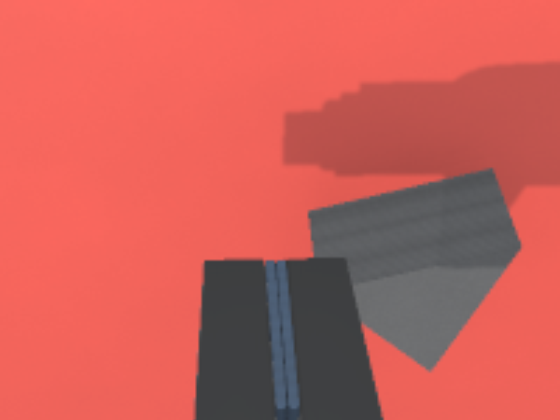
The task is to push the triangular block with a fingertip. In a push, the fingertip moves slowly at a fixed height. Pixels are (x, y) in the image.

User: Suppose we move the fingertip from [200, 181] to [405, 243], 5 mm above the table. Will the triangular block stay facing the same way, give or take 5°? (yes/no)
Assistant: no
